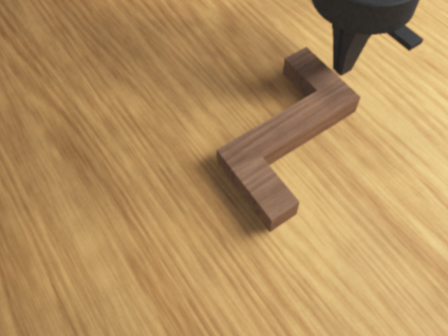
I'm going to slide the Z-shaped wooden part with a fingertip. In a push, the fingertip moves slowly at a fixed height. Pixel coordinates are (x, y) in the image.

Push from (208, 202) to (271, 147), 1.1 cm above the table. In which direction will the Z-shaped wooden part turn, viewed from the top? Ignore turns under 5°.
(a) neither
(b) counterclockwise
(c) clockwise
a
